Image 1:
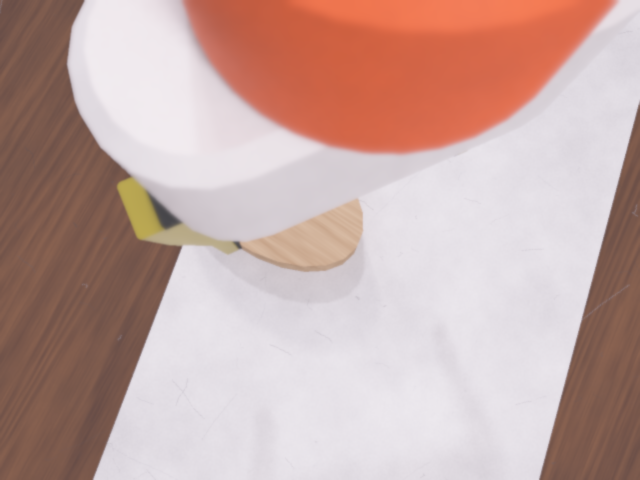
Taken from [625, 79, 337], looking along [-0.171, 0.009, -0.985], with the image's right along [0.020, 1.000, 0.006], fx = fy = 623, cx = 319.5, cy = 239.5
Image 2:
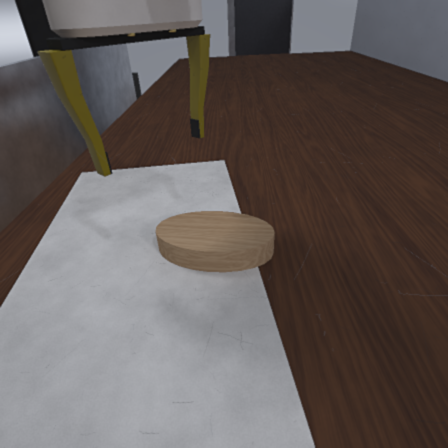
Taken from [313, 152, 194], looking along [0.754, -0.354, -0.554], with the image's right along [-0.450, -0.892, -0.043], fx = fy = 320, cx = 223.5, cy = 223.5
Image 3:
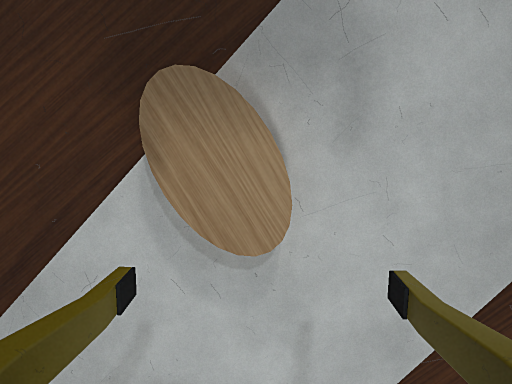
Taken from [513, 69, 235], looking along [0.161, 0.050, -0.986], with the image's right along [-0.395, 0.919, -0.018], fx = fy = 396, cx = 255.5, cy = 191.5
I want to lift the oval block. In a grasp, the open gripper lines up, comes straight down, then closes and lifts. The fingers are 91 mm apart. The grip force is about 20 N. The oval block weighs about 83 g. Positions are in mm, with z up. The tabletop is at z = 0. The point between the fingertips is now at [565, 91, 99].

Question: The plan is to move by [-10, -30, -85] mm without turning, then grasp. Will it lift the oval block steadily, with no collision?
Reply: Yes

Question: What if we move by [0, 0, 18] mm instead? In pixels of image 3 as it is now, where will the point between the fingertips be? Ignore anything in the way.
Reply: [261, 304]

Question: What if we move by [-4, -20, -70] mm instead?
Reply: [229, 210]

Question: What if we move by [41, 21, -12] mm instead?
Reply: [269, 376]

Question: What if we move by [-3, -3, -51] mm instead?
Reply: [259, 233]
